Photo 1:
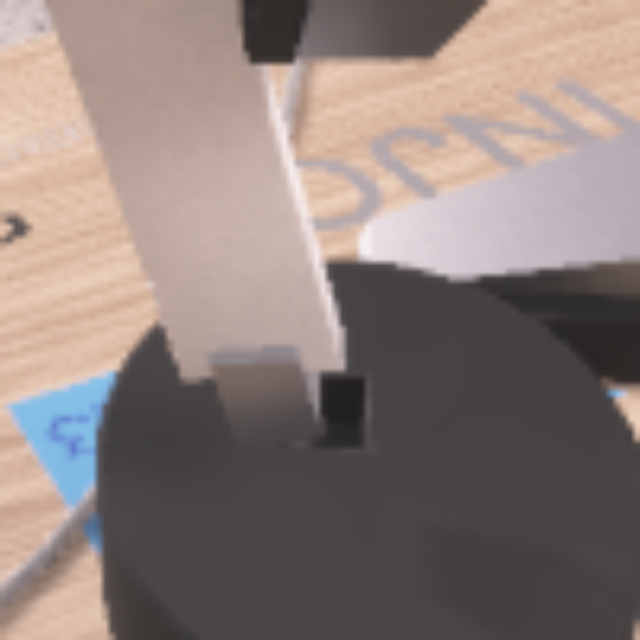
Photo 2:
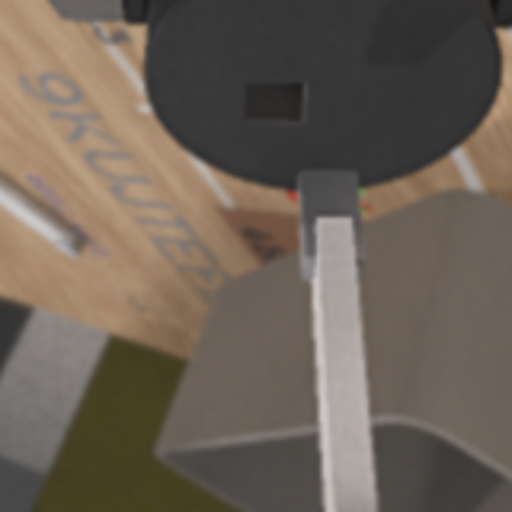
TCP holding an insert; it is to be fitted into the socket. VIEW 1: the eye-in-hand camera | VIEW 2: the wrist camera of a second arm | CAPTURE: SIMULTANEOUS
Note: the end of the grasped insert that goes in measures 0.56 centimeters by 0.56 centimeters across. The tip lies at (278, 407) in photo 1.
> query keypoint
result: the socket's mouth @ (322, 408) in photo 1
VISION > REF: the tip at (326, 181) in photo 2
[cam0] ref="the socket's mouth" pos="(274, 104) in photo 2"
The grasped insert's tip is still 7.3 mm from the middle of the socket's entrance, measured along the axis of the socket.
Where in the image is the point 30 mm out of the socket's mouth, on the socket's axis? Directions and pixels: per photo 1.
(339, 125)

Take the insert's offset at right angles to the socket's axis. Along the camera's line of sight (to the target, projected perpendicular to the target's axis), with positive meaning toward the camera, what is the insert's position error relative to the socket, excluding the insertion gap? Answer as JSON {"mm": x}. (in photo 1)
{"mm": 5.4}

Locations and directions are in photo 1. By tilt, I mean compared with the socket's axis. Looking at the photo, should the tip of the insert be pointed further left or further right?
It should be pointed further left.

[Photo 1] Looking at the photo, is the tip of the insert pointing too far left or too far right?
It's pointing too far right.

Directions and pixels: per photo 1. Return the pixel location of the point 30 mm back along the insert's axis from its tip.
(184, 113)

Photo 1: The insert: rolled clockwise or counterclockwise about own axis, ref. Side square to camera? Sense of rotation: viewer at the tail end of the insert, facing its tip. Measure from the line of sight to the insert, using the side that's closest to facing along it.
clockwise

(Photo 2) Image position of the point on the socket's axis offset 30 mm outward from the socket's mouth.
(285, 379)

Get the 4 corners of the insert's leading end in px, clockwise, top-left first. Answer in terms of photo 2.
(300, 168), (357, 169), (352, 194), (297, 193)

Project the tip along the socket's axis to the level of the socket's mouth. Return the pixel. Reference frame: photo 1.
(276, 468)

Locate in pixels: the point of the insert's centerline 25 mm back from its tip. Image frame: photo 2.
(345, 450)

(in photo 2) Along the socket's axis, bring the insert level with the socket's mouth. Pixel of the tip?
(322, 125)

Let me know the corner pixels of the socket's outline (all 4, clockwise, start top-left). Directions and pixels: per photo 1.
(277, 371), (363, 376), (368, 447), (280, 442)

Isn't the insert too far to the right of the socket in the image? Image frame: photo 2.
Yes
